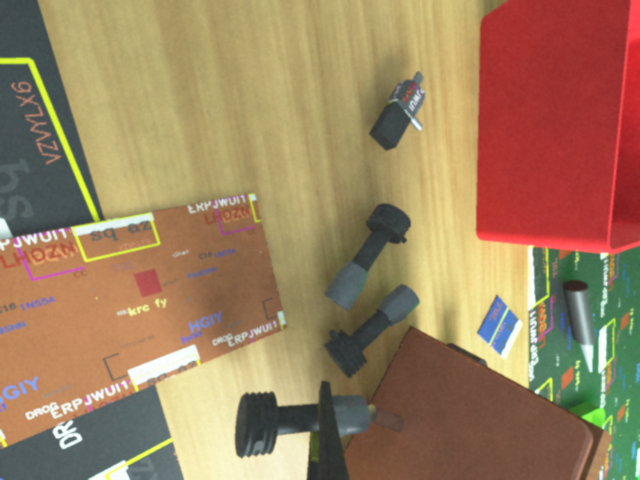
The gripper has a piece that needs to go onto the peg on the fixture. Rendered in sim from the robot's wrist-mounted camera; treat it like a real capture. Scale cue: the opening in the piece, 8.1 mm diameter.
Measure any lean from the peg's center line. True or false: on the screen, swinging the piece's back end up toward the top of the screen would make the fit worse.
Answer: False

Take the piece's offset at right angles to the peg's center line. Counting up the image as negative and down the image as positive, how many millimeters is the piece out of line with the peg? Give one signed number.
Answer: +1.5 mm

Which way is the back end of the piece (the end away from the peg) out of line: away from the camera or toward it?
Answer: Away from the camera

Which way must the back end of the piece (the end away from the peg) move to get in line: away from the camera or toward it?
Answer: Toward it
